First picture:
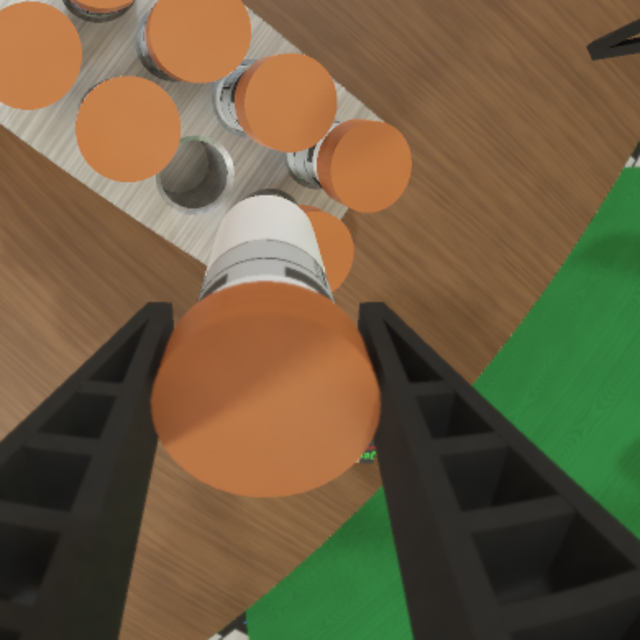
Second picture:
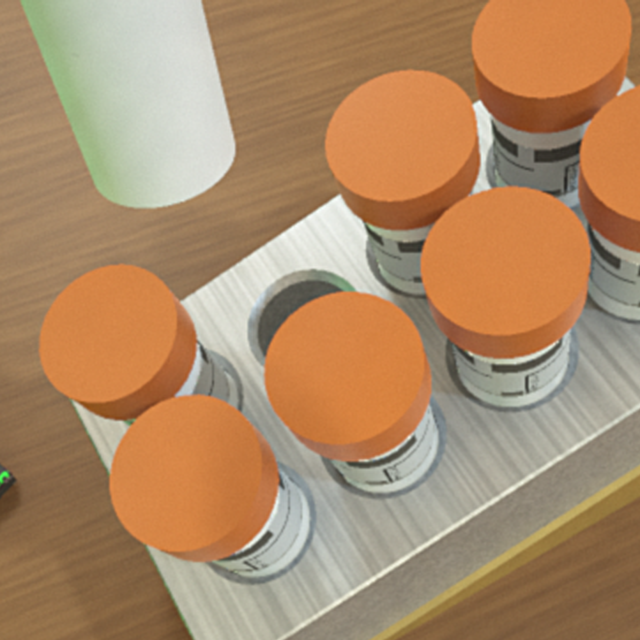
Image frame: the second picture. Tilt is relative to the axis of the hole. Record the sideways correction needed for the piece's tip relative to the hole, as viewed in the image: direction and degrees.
Right, 5.6°
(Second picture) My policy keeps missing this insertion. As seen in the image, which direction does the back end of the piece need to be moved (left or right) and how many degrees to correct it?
Left, 5.6 degrees
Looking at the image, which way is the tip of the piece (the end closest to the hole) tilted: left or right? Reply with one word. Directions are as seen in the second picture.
left
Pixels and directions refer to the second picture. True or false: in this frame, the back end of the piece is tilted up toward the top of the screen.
True
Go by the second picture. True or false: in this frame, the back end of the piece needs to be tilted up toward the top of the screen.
False
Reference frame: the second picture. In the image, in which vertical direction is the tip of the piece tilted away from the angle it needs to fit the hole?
Down
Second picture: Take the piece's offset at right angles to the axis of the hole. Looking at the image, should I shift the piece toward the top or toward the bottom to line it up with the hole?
Shift it toward the top of the image.
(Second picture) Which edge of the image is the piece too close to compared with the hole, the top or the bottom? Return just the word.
bottom
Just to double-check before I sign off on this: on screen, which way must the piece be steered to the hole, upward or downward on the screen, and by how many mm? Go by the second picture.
Upward, 0.9 mm
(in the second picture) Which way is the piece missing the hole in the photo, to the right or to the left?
It's missing it to the left.
